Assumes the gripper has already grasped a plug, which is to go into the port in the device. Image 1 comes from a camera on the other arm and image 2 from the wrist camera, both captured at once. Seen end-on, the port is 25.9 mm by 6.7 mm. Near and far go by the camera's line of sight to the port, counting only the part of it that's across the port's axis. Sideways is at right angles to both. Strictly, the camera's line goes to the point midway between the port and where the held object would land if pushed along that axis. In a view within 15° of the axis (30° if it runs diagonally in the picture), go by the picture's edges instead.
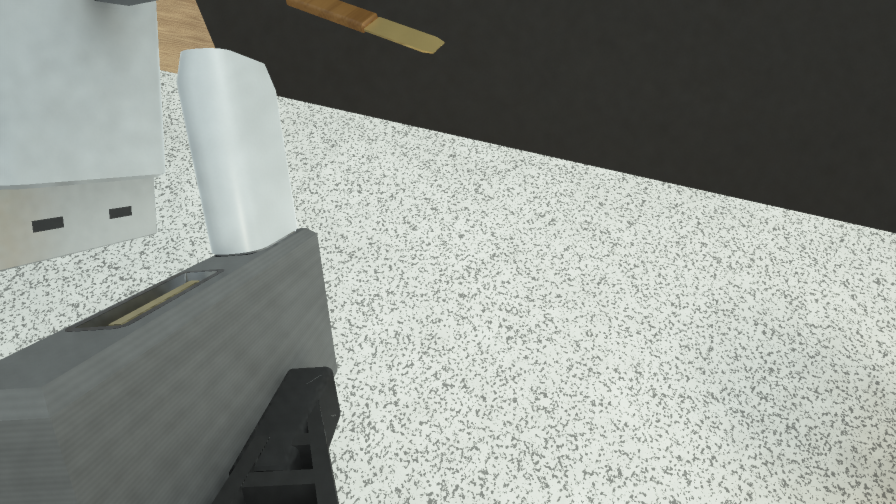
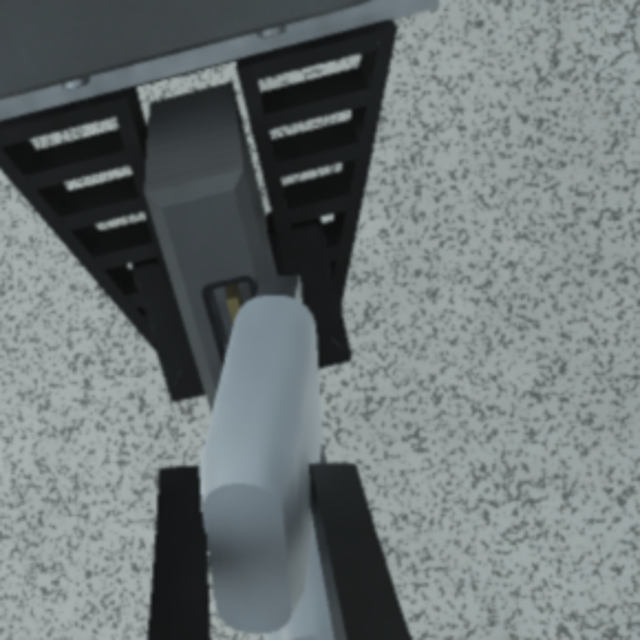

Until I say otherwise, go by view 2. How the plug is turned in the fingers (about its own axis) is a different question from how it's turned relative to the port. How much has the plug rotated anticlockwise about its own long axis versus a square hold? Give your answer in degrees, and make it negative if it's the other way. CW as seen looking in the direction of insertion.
+5
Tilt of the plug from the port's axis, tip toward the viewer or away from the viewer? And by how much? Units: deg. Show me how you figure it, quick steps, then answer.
If it were straight, the plug would be seen about 30° from end-on
It's seen about 32° from end-on
Its back end leans 32 - 30 = 2° away from the viewer, so its tip points toward the viewer
Final answer: 2° toward
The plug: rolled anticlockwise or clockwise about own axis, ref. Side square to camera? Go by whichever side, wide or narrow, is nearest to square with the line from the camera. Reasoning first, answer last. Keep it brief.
Across its tip, its midline runs from (267, 345) to (305, 345)
Square to the camera, that would run from (267, 342) to (305, 348)
So it's rolled about 13° anticlockwise
Final answer: Anticlockwise
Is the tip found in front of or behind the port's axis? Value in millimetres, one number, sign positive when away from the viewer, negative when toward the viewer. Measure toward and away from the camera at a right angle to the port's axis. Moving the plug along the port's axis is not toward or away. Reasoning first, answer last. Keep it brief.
View 2: tip at (286, 345), port at (246, 352)
View 1: tip at (72, 247), port at (158, 294)
Let g be the gap along the axis, d the offset away from view 2's camera, and s the offset to the right in view 2
s ≈ 6.6 mm
In view 2 it looks -0.6 mm out along the axis: 0.5 g + 0.87 d - 0.03 s = -0.6
In view 1 it looks 9.4 mm out along the axis: 0.97 g + 0.18 d + 0.16 s = 9.4
Solving: g = 9.7 mm, d = -6.1 mm
Final answer: -6.1
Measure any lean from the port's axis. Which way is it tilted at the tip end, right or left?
right
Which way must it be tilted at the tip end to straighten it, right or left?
left
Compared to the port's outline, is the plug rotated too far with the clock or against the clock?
with
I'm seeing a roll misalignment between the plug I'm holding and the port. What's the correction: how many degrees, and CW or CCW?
8° CCW
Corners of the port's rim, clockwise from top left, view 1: (73, 328), (184, 273), (219, 270), (121, 325)
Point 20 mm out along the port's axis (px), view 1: (128, 170)
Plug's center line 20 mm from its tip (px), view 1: (57, 105)
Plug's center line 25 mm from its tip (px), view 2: (270, 437)
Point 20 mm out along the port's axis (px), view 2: (252, 416)
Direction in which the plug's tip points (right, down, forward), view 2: [0.14, -0.58, 0.80]
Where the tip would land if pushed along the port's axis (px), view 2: (281, 316)
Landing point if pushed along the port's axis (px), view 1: (90, 309)
